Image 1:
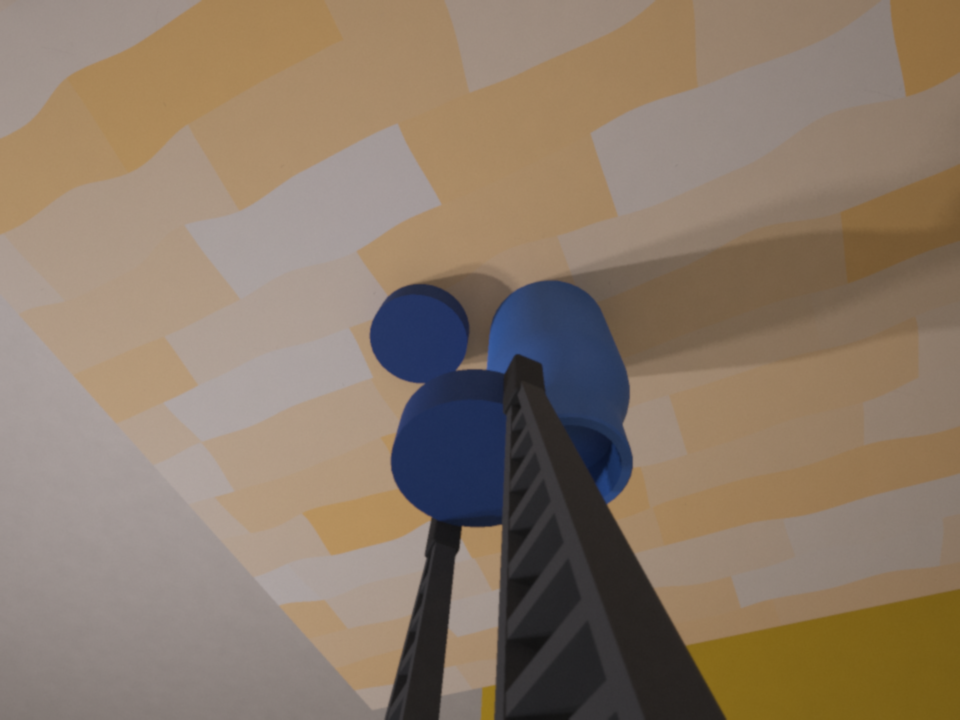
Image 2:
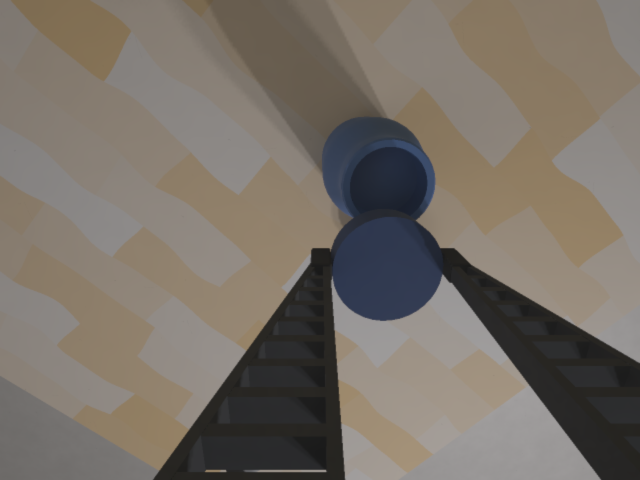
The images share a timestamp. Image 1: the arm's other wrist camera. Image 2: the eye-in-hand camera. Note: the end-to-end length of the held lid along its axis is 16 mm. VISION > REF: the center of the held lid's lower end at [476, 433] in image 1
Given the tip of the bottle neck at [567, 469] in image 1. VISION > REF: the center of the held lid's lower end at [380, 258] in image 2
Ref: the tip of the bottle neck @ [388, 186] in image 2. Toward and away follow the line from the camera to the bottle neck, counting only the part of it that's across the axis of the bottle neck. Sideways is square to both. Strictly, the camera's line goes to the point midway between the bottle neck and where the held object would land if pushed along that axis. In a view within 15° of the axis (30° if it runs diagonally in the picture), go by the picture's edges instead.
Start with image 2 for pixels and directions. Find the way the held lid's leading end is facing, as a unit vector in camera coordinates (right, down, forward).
[-0.04, -0.29, 0.96]
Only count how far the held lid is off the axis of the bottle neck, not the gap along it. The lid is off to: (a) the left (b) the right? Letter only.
a
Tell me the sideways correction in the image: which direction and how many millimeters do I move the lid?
Right, 20 mm
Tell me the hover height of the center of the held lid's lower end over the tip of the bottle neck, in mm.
3 mm
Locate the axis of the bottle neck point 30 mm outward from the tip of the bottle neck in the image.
[403, 201]
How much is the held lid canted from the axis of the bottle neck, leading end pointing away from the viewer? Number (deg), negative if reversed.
1
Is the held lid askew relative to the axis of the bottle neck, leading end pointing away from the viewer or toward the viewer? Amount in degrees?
away, 1 deg
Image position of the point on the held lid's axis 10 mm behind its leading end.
[385, 266]
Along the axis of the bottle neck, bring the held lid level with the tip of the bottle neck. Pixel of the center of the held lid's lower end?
[379, 255]
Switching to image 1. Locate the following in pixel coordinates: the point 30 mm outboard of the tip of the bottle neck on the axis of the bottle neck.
[578, 538]
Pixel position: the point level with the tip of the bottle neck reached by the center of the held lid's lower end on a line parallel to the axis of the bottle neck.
[477, 427]
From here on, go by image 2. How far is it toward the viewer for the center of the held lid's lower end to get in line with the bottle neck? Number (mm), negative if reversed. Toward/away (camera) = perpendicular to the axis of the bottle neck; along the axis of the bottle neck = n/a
27
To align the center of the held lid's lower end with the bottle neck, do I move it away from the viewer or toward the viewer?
toward
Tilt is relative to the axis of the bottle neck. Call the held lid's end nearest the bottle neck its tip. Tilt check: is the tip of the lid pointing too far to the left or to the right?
left
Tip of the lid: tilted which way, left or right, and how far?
3° to the left
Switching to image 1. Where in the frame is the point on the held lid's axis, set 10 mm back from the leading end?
[475, 455]
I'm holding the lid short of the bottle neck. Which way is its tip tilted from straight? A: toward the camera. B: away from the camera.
A
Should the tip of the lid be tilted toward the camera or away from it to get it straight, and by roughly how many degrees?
Away from the camera, 3°
